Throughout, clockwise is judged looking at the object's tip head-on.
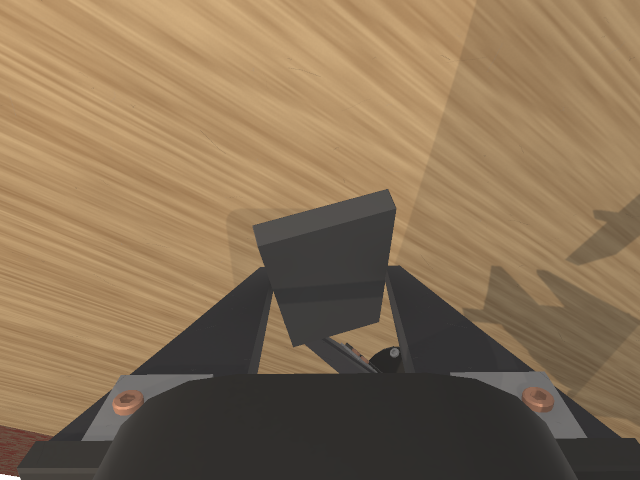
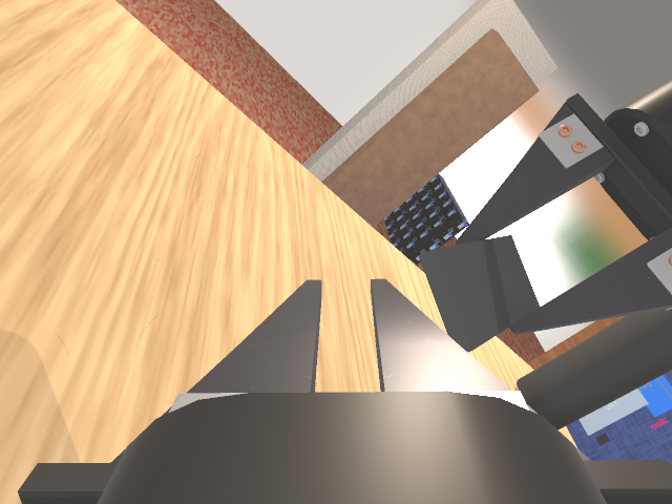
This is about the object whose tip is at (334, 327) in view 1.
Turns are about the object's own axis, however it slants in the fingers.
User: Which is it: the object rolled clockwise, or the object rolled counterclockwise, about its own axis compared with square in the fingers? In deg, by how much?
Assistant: clockwise, 16°
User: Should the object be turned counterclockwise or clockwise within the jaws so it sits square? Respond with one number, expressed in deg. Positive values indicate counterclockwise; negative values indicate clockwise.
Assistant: 16
